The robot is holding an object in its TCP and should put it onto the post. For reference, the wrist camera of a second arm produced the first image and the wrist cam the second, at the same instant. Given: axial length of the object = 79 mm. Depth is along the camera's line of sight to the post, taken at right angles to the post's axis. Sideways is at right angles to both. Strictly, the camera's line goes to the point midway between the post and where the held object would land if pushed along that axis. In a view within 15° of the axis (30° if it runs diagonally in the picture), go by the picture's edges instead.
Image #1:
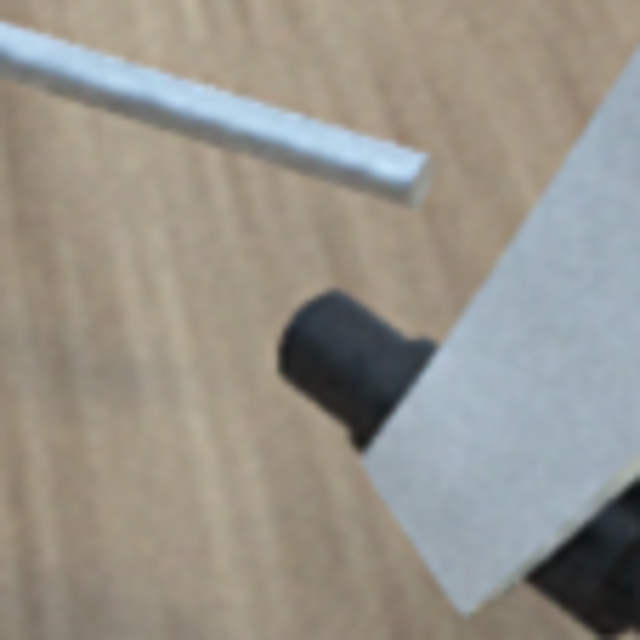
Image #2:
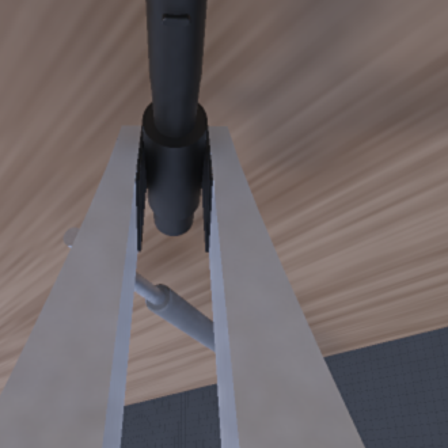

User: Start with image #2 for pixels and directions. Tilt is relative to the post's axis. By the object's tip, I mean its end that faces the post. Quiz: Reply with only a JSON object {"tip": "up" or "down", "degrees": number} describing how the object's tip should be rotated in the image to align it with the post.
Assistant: {"tip": "up", "degrees": 15.8}
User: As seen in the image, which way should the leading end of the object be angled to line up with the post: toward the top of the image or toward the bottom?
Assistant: top
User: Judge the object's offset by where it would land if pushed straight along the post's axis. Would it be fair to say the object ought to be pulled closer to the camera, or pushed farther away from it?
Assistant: pushed
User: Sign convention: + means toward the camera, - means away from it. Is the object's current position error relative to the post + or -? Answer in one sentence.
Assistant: The error is +.
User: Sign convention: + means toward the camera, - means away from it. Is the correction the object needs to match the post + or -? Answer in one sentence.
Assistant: The correction is -.
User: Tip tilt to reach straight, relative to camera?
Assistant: 15.8° toward the camera.
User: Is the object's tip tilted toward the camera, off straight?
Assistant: No.
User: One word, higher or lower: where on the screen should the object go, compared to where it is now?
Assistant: lower
